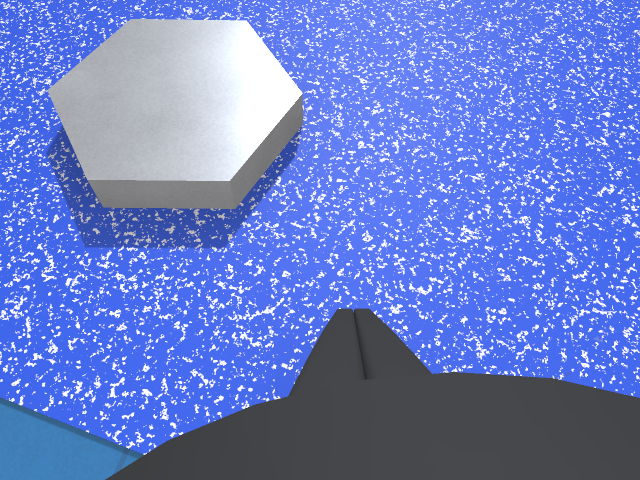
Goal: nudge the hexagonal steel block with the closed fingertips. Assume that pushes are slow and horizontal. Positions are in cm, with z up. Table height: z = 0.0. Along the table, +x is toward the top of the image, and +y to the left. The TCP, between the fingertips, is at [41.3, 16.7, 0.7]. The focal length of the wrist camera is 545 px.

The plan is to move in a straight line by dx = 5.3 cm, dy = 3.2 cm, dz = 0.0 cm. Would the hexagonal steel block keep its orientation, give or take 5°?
Yes.

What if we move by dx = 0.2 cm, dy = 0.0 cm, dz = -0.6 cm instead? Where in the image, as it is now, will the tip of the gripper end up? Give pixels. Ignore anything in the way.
[350, 333]

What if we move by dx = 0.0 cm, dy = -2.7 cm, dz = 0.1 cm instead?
[470, 330]
